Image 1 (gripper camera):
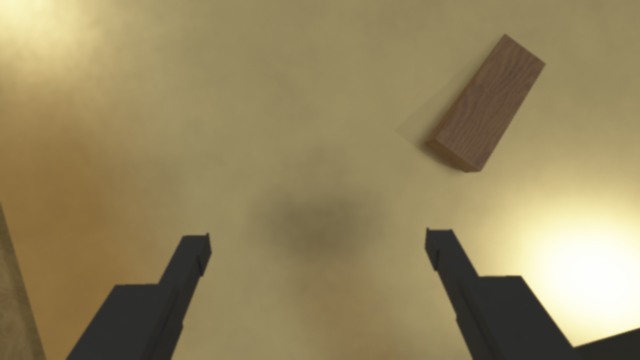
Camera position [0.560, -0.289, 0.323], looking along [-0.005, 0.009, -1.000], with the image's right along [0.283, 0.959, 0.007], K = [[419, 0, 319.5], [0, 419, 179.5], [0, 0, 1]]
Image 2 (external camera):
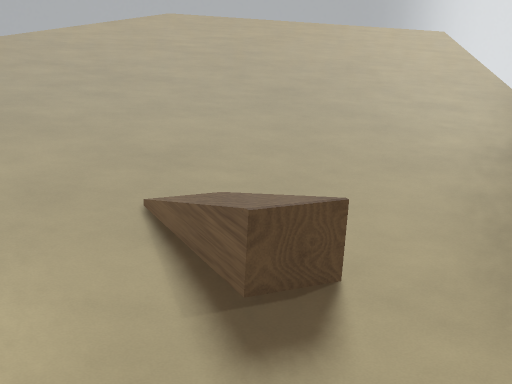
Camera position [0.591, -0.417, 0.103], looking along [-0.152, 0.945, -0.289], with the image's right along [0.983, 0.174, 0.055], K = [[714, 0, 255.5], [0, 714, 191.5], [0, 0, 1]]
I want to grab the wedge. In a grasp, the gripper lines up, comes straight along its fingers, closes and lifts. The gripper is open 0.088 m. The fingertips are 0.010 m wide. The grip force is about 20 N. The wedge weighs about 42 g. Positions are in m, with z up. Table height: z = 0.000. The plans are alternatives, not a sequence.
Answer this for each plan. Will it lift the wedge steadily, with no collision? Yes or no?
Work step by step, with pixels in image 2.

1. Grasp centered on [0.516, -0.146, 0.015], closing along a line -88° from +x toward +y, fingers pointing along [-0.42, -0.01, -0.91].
Open fingertips: [150, 231] and [203, 169]
Their height above the table: 0.015 m
Way in: clear.
The fingers overlap it by 0.004 m from their tips.
They meet a corner or a slope.
That's too steep for friction to hold.
Answer: No

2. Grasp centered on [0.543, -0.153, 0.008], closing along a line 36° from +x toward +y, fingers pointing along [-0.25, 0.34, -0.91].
Open fingertips: [133, 235] and [335, 214]
Their height above the table: 0.008 m
Way in: clear.
The fingers overlap it by 0.018 m from their tips.
Width at the pads: 0.038 m
Once gripped, the pads press on it head-on.
Weight: about 42 g
Center of mass: [247, 225]
The pads can hold that.
Answer: Yes

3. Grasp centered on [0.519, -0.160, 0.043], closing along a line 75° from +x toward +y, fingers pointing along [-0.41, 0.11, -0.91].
Open fingertips: [110, 159] and [232, 119]
Their height above the table: 0.043 m
Way in: clear.
Between the pads: nothing. They close 0.032 m short of it.
Answer: No

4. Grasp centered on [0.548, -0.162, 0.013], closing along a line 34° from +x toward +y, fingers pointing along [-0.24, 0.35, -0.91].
Open fingertips: [137, 232] and [348, 212]
Their height above the table: 0.013 m
Way in: clear.
The fingers overlap it by 0.016 m from their tips.
Width at the pads: 0.039 m
Once gripped, the pads press on it head-on.
Weight: about 42 g
Center of mass: [247, 225]
The pads can hold that.
Answer: Yes

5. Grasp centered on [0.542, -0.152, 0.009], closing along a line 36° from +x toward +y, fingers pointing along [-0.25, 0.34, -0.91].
Open fingertips: [130, 232] and [332, 211]
Their height above the table: 0.009 m
Way in: clear.
The fingers overlap it by 0.016 m from their tips.
Width at the pads: 0.038 m
Once gripped, the pads press on it head-on.
Weight: about 42 g
Center of mass: [247, 225]
The pads can hold that.
Answer: Yes
